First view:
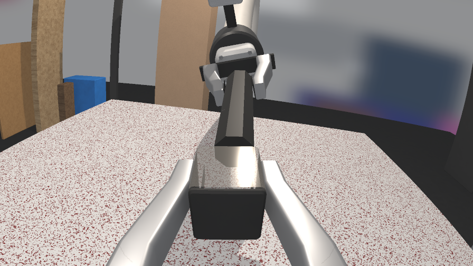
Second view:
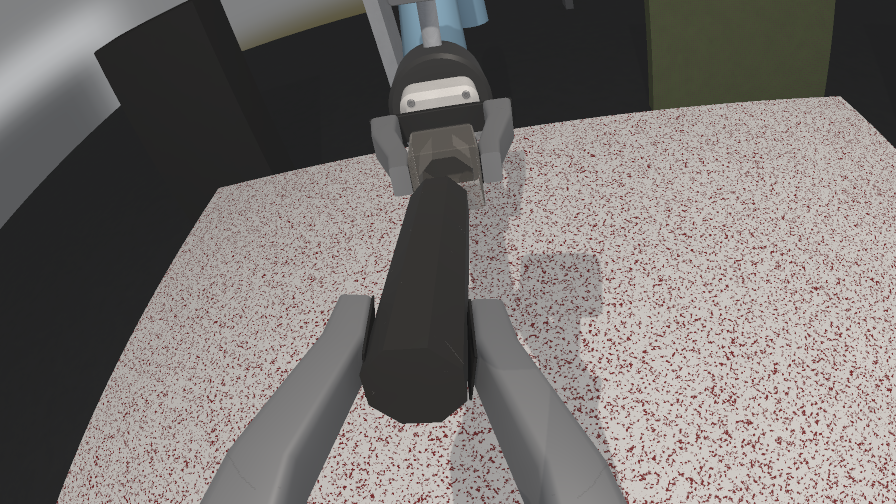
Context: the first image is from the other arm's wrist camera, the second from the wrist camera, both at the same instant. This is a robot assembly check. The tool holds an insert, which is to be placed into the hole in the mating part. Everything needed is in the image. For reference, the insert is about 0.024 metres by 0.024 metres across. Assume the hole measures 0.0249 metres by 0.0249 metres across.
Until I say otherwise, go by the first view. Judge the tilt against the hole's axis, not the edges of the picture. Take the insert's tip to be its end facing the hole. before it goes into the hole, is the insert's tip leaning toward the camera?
no
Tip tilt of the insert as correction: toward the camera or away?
As correction, the tip should be tilted 5° toward the camera.
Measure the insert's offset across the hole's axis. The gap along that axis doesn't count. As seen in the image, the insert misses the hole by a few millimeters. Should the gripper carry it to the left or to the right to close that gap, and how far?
To the left, 3.9 mm
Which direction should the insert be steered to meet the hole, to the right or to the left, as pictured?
It should be steered to the left.
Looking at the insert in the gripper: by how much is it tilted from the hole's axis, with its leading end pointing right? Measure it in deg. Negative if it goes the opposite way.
-4
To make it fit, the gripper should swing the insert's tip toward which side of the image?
Right
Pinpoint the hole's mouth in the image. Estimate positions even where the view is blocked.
[227, 171]
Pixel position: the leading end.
[234, 152]
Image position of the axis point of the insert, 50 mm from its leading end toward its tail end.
[237, 112]
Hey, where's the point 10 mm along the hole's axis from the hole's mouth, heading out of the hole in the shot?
[227, 160]
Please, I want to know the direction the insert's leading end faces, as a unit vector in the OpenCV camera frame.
[-0.04, 0.56, -0.83]
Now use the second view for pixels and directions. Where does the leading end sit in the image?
[439, 204]
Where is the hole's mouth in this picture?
[447, 182]
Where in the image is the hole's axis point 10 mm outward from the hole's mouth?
[448, 192]
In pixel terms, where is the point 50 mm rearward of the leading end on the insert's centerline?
[431, 260]
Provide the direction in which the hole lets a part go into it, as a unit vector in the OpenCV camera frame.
[-0.03, -0.54, 0.84]
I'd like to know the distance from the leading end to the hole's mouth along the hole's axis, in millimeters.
19.4 mm
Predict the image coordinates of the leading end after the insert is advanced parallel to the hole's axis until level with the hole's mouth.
[439, 185]
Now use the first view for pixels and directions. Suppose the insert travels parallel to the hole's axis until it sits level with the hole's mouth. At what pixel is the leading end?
[234, 171]
